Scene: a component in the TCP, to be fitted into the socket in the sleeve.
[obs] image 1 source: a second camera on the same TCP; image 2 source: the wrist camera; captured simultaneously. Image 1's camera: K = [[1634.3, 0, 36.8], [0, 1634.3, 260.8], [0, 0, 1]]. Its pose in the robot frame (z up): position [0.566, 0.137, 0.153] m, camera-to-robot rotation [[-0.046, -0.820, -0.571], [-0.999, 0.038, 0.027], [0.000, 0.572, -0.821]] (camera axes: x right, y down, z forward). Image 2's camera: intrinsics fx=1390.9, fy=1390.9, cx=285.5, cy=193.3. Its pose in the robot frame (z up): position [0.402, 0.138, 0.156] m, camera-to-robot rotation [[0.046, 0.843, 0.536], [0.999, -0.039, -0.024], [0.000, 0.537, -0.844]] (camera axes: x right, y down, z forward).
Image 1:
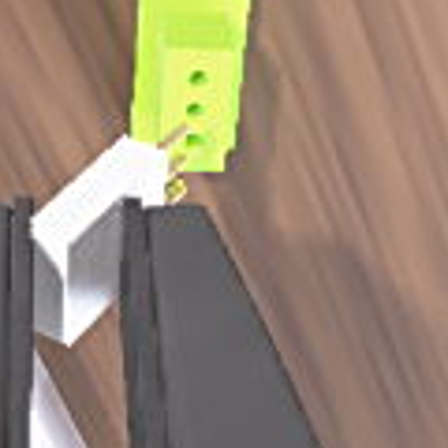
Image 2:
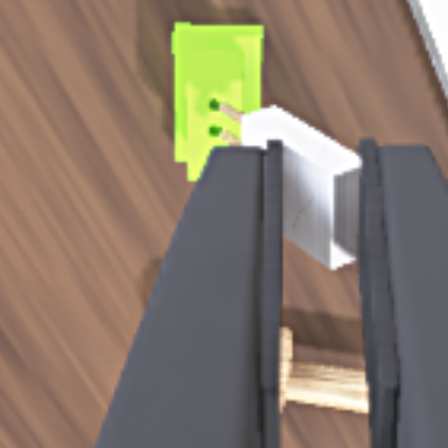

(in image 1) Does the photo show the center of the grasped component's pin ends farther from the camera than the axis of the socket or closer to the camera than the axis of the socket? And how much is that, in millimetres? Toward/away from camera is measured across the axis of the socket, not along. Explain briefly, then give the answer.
Image 1: leading end at (183, 156), socket at (195, 111)
Image 2: leading end at (225, 134), socket at (215, 131)
Let g be the gap along the axis, d the offset away from image 1's camera, and s the offset to the right in image 1
s ≈ -1.9 mm
In image 1 it looks 4.2 mm out along the axis: 0.5 g + 0.87 d + 0.01 s = 4.2
In image 2 it looks 0.3 mm out along the axis: 0.5 g - 0.83 d + 0.24 s = 0.3
Solving: g = 4.9 mm, d = 2.0 mm
Answer: Farther, 2.0 mm
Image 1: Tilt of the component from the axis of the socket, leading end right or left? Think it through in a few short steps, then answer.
Leading end at (183, 156)
20 mm back along its center line: (69, 264)
If it were straight, that would be at (199, 275)
The difference has a component of 128.1 px left
At about 11.27 px/mm, that's 128.1 / 11.27 = 11.4 mm
Its tail end leans asin(11.4 / 20) = 35° that way, so its leading end points right
Answer: Right
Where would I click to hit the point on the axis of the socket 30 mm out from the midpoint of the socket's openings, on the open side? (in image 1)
(223, 288)
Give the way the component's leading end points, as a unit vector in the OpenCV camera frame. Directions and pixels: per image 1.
[0.57, -0.53, 0.64]
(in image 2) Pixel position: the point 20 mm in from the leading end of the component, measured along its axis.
(326, 201)
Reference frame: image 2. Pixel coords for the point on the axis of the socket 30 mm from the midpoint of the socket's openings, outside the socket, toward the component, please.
(202, 278)
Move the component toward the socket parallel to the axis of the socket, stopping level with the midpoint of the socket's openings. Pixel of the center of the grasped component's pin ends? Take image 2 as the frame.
(226, 114)
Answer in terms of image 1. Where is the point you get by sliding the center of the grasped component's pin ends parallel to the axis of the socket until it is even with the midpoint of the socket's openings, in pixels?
(179, 131)
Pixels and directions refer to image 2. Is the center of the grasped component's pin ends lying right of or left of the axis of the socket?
Right
